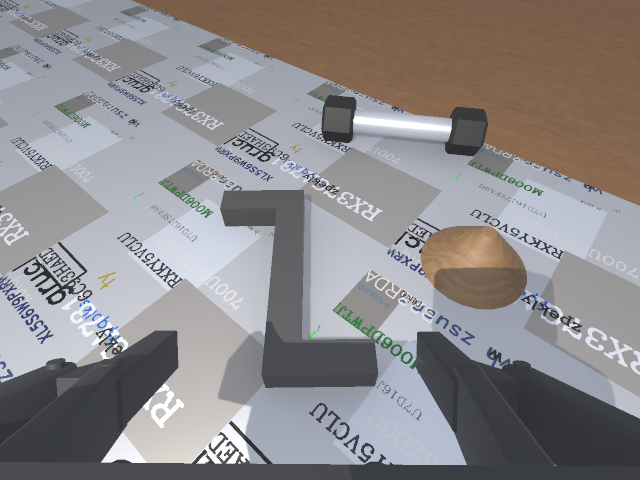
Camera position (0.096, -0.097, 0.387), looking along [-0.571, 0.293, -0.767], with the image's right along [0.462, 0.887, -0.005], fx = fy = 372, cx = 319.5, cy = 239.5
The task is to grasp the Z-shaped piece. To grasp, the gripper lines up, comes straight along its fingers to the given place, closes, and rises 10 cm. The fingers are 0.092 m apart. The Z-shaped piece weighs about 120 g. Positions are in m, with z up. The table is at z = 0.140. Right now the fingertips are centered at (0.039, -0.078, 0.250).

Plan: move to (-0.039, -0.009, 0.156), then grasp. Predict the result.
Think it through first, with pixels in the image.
Open fingertips: (281, 273) and (404, 273)
Their height above the table: 0.016 m
Way in: a finger hits the Z-shaped piece at (269, 287).
Answer: A finger hits the Z-shaped piece on the way in.
